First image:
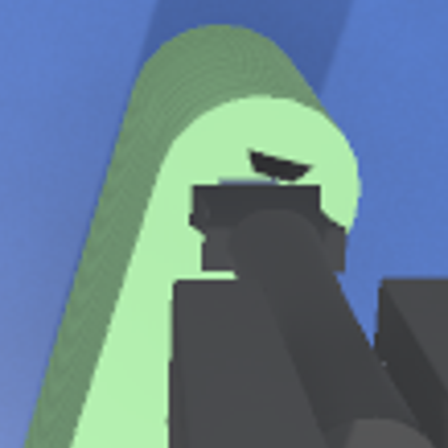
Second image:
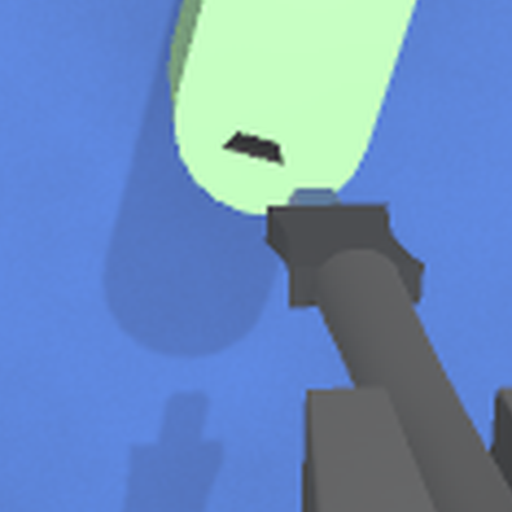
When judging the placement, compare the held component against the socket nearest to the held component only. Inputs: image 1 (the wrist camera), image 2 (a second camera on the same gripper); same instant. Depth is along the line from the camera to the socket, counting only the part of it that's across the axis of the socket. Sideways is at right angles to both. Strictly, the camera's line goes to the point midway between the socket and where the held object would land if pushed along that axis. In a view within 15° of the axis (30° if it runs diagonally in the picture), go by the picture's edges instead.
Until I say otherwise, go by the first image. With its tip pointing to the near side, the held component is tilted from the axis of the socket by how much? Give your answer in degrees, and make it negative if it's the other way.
-6
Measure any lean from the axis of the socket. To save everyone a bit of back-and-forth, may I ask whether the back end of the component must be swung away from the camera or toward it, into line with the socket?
Away
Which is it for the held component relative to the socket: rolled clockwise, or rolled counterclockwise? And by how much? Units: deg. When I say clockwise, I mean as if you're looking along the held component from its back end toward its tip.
16 degrees counterclockwise
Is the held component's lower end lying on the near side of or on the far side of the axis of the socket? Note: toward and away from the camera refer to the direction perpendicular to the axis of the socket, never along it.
Near side
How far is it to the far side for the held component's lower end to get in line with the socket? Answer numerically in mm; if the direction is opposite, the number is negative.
4.1
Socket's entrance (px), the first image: (277, 168)
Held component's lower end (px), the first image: (246, 184)
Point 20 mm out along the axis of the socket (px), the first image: (315, 237)
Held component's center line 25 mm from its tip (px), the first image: (277, 258)
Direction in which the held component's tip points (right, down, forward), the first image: [0.04, -0.31, 0.95]
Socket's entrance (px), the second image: (255, 146)
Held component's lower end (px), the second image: (313, 194)
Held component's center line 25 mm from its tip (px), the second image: (361, 297)
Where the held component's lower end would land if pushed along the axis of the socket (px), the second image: (301, 166)
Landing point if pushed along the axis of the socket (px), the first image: (229, 148)
